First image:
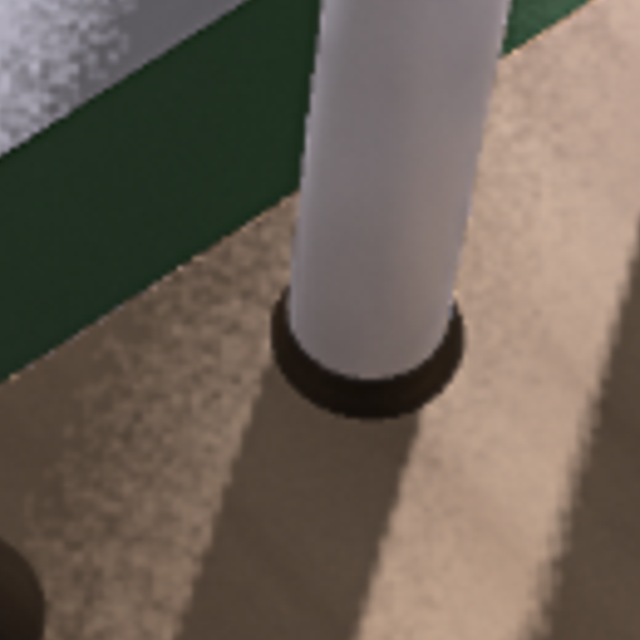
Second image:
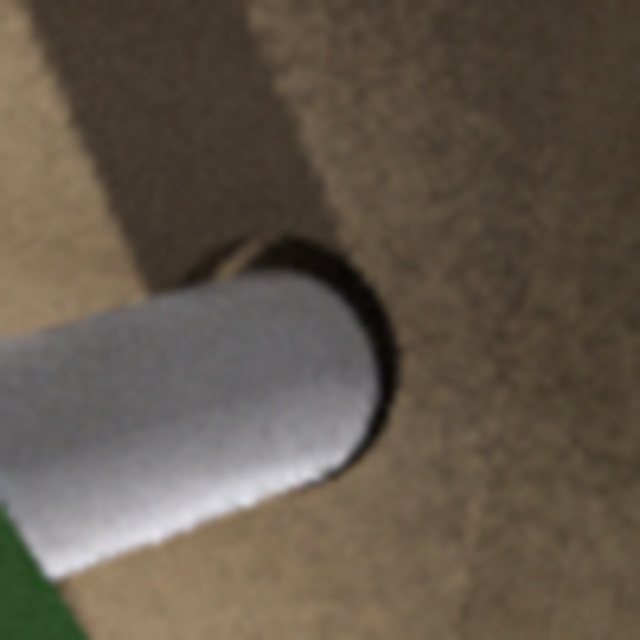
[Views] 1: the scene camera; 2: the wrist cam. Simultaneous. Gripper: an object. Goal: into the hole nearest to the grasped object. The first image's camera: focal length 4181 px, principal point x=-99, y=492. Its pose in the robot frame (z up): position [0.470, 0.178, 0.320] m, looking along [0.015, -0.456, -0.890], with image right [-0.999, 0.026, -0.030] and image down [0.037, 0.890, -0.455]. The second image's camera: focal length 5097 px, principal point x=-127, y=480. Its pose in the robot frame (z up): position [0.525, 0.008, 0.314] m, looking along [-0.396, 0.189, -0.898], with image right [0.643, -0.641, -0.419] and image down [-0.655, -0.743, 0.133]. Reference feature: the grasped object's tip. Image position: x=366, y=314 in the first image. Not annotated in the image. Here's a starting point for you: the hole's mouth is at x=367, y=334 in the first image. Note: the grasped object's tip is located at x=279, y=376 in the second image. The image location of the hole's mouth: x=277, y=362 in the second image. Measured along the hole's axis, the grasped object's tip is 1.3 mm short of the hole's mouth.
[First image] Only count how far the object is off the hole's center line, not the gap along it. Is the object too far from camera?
Yes
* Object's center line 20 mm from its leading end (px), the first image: x=392, y=152
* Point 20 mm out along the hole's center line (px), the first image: x=390, y=173
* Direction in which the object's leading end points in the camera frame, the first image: [0.02, 0.45, 0.89]
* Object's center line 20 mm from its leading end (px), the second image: x=121, y=427
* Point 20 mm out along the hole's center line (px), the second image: x=123, y=411
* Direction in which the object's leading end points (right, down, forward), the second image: [0.43, -0.13, 0.89]
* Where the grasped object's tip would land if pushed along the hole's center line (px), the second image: x=288, y=373
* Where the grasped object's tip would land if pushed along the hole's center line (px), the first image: x=365, y=324
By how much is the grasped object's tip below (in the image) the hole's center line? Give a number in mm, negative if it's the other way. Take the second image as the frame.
+1
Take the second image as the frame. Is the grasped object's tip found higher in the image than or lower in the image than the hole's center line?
Lower
